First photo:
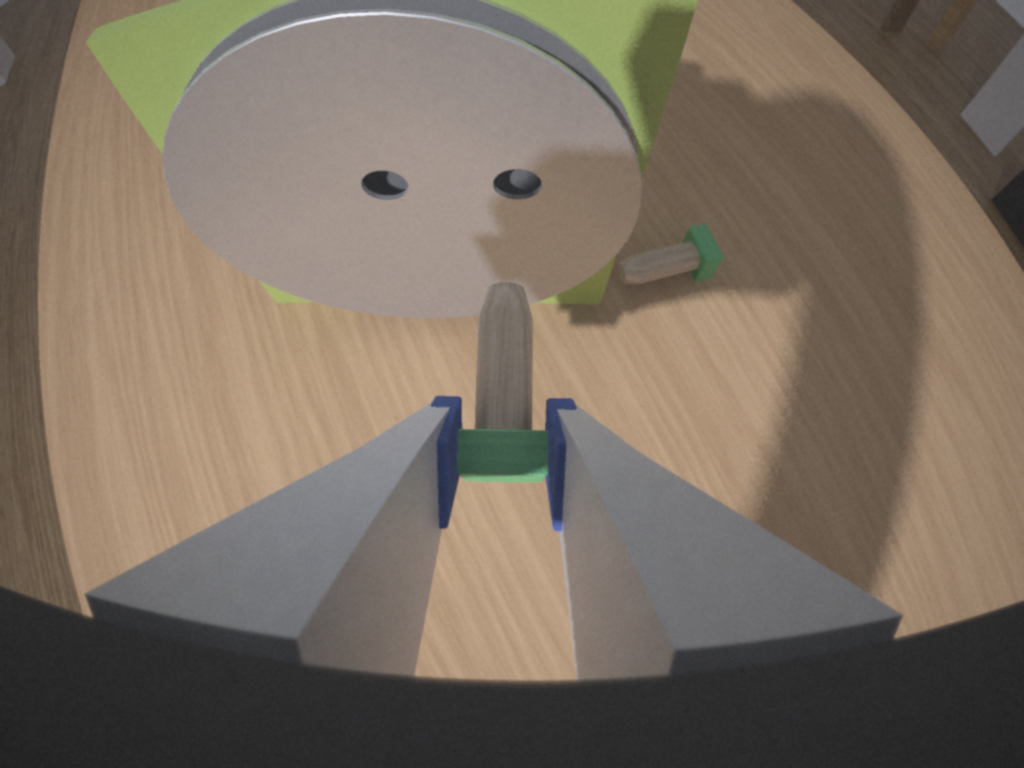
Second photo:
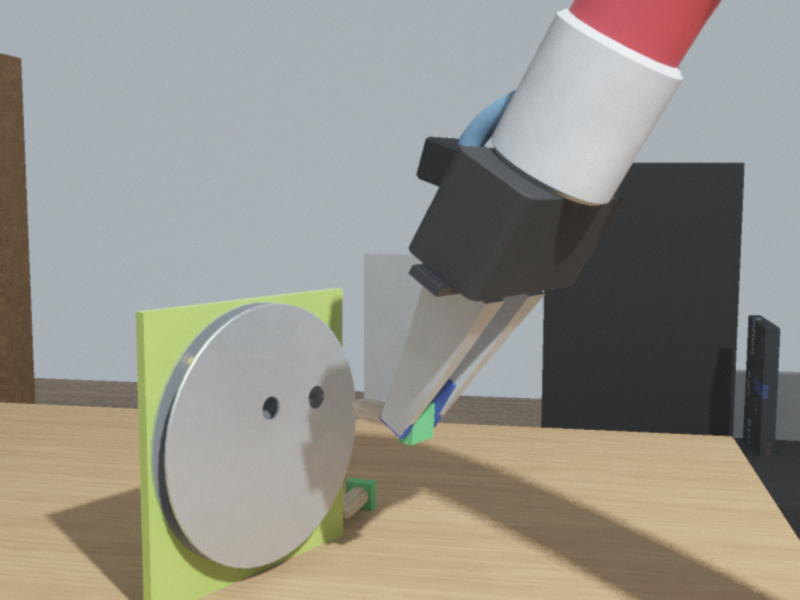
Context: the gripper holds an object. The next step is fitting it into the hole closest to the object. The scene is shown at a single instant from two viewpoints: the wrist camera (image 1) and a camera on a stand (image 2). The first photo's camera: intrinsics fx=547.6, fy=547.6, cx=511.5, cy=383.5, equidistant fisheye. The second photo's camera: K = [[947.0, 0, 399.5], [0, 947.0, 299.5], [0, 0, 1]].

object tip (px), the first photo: (506, 289)
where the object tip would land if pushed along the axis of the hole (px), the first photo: (508, 187)
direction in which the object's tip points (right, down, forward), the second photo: [-0.80, -0.13, 0.59]
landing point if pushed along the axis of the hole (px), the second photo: (313, 399)
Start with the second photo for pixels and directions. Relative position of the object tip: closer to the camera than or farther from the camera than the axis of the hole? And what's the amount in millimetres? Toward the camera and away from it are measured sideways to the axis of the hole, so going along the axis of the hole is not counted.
2.1 mm closer
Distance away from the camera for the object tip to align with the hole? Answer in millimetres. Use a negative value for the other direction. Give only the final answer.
2.1
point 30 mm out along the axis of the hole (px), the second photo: (352, 403)
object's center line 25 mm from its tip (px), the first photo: (504, 379)
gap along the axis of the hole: 35.4 mm
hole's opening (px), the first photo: (517, 184)
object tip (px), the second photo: (356, 407)
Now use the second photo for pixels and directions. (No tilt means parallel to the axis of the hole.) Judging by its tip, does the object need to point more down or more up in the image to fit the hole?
down
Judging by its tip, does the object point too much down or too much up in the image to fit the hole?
up
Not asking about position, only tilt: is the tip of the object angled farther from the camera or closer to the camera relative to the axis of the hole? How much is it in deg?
1 degree closer
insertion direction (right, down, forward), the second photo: [-0.80, -0.07, 0.60]
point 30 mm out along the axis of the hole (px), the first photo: (516, 270)
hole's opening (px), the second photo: (316, 397)
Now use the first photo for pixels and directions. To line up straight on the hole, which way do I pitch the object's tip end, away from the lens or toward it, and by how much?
Away from the lens, 3°
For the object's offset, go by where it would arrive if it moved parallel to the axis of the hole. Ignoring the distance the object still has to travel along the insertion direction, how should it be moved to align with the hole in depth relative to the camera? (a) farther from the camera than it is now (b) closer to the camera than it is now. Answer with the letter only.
b
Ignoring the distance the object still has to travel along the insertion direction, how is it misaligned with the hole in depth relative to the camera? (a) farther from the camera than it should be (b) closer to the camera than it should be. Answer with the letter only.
a
